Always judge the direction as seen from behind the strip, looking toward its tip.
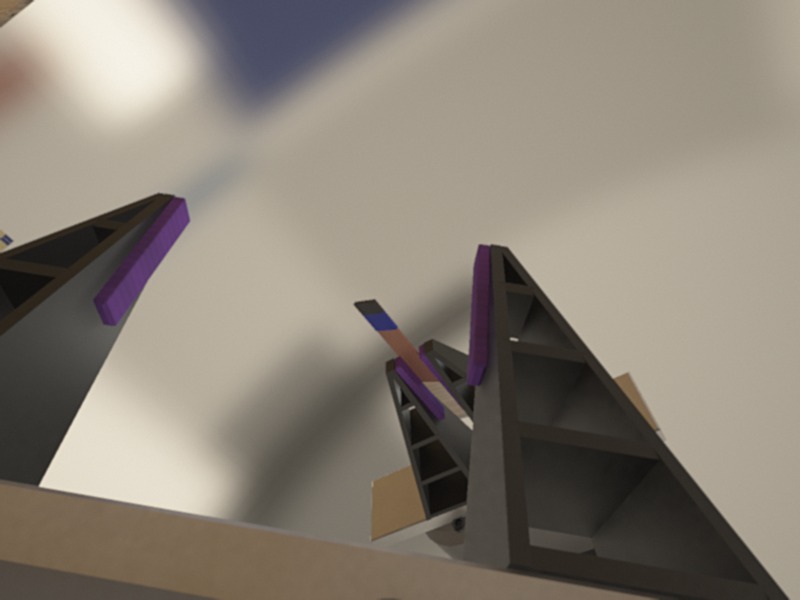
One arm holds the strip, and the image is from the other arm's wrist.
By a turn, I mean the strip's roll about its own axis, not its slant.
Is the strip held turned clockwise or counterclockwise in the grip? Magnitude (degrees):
31° counterclockwise

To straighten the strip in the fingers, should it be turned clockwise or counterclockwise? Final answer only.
clockwise
